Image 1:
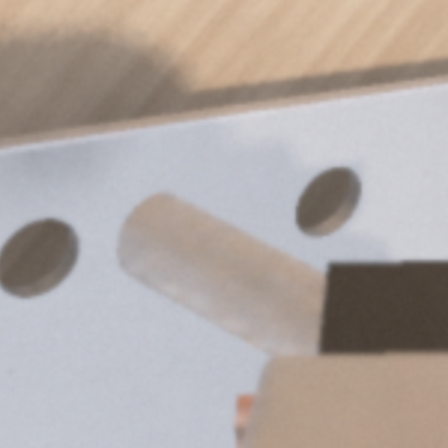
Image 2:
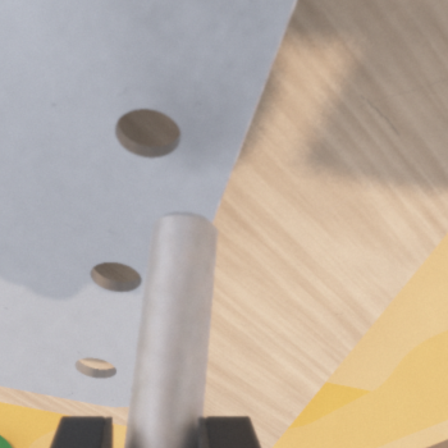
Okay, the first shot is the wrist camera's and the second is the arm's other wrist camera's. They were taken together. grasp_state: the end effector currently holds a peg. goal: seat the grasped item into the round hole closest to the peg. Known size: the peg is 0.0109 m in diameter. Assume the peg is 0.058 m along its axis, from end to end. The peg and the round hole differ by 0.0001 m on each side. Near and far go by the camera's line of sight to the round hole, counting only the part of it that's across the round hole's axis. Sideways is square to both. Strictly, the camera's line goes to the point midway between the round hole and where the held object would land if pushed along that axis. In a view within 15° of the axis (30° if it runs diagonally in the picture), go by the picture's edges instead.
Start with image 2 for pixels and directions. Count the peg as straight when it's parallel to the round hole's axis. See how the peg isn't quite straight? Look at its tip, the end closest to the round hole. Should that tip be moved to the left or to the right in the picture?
Right

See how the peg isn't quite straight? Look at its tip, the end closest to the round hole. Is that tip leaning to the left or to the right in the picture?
Left

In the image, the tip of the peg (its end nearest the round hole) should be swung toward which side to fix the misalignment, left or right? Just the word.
right

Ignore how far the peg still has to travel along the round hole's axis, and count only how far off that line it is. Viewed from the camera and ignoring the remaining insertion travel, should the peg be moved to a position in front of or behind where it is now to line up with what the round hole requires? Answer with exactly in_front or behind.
in_front

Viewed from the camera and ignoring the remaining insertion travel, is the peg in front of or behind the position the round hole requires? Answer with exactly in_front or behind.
behind

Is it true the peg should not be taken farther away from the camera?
Yes

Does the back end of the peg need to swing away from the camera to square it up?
No

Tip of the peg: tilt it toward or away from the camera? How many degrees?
Away, 15°

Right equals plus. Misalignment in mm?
8 mm

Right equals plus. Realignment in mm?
-8 mm
